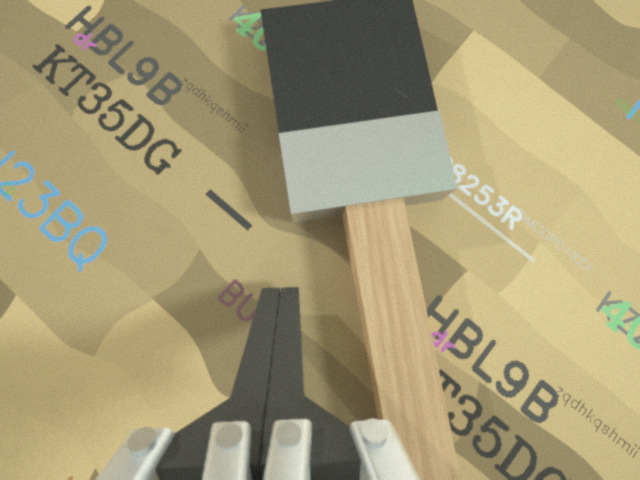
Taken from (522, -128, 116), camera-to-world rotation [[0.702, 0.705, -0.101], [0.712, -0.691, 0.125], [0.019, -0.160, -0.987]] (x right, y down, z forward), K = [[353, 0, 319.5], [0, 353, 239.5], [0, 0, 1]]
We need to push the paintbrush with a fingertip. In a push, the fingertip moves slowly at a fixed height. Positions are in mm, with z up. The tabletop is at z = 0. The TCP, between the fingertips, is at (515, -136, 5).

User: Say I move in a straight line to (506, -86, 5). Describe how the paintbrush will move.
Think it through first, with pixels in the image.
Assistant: The push goes from (281, 300) to (371, 173).
In the image, it goes mostly up.
The center of mass is at (367, 184).
The push's line passes through the center of mass.
Pushing up, through the center of mass, slides it with almost no turn.
Answer: It slides along with almost no turn.

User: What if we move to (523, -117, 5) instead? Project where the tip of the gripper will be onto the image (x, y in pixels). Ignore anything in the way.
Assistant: (341, 273)

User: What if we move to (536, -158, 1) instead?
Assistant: (277, 398)
